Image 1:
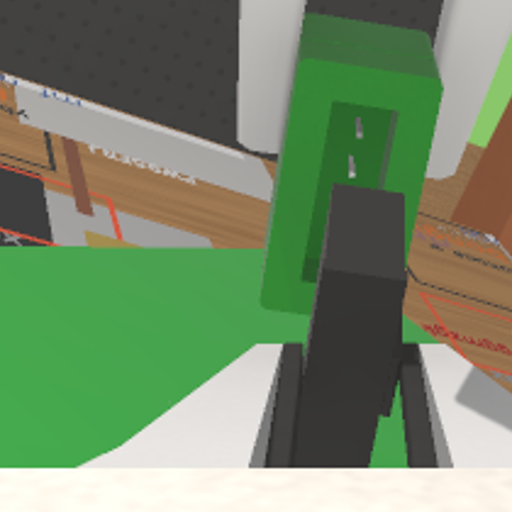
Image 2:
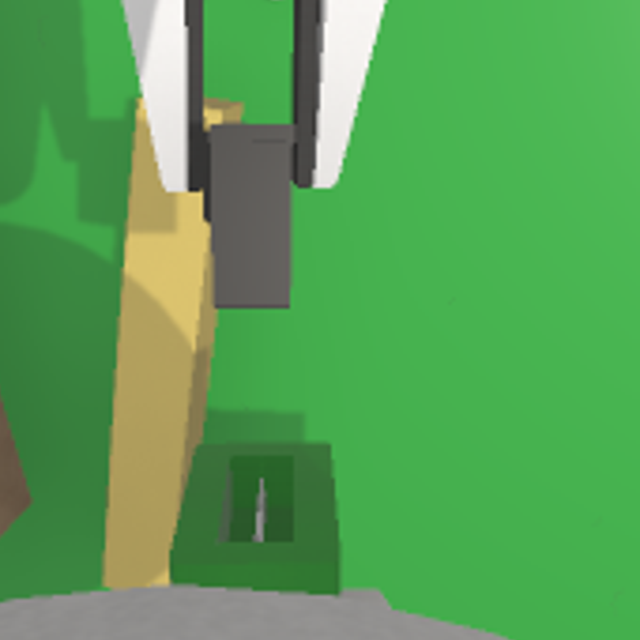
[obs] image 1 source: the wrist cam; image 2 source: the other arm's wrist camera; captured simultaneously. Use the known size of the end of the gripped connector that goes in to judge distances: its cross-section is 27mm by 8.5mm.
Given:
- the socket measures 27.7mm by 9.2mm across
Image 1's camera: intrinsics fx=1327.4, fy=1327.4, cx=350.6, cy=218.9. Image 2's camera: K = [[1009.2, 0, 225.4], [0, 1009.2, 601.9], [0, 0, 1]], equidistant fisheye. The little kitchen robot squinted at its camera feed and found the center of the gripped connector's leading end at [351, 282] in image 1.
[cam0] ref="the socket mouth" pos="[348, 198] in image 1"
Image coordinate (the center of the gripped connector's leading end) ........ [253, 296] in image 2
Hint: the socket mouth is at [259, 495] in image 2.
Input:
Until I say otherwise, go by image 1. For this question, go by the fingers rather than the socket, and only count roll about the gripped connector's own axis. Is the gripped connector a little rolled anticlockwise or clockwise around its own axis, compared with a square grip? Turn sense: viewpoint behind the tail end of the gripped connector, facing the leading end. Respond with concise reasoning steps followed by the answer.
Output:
Across its leading end, its midline runs from [317, 277] to [385, 287]
Square in the fingers, that would run from [316, 281] to [386, 283]
So it's rolled about 9° clockwise
Answer: Clockwise
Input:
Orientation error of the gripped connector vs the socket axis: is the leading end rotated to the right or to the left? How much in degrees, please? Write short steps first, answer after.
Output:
Leading end at [351, 282]
20 mm back along its center line: [344, 381]
If it were straight, that would be at [355, 364]
The difference has a component of 12.0 px to the left
At about 9.19 px/mm, that's 12.0 / 9.19 = 1.3 mm
Its tail end leans asin(1.3 / 20) = 4° that way, so its leading end points to the right
Answer: Right, 4°
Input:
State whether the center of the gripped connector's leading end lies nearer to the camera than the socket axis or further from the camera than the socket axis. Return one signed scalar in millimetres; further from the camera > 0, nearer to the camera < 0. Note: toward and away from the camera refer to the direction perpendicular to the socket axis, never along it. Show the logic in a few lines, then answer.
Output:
Image 1: leading end at [351, 282], socket at [348, 198]
Image 2: leading end at [253, 296], socket at [259, 495]
Let g be the gap along the axis, d the offset away from image 1's camera, and s the offset to the right in image 1
s ≈ -0.2 mm
In image 1 it looks 10.3 mm out along the axis: 0.39 g + 0.92 d = 10.3
In image 2 it looks 24.2 mm out along the axis: 0.91 g + 0.4 d - 0.07 s = 24.2
Solving: g = 26.6 mm, d = -0.1 mm
Answer: -0.1
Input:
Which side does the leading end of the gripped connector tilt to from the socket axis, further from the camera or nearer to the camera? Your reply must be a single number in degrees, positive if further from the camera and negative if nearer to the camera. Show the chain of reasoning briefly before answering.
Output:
Leading end at [351, 282]
20 mm back along its center line: [344, 381]
If it were straight, that would be at [355, 364]
The difference has a component of 17.4 px further from the camera
At about 7.98 px/mm, that's 17.4 / 7.98 = 2.2 mm
Its tail end leans asin(2.2 / 20) = 6° that way, so its leading end points nearer to the camera
Answer: -6
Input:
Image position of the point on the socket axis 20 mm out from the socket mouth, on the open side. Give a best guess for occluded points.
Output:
[351, 259]
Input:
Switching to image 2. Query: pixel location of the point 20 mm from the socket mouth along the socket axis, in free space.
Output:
[253, 347]
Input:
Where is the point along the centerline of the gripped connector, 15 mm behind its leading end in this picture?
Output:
[253, 174]
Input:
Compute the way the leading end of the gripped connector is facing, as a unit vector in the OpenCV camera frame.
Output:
[0.00, 0.92, 0.39]
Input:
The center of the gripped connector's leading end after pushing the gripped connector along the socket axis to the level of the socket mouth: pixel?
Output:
[260, 495]
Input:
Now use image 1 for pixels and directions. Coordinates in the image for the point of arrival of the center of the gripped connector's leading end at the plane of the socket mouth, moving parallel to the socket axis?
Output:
[347, 198]
